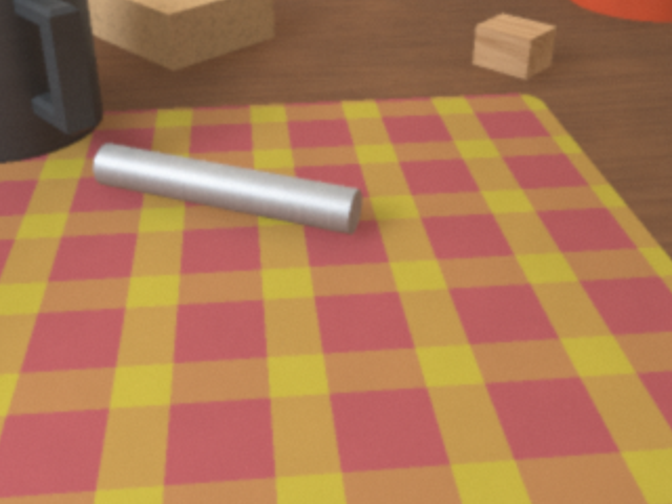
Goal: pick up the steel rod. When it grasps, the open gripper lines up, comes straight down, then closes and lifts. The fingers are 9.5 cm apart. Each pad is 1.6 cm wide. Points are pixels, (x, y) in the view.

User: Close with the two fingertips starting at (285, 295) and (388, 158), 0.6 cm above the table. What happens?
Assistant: It's held firmly, and lifts cleanly.
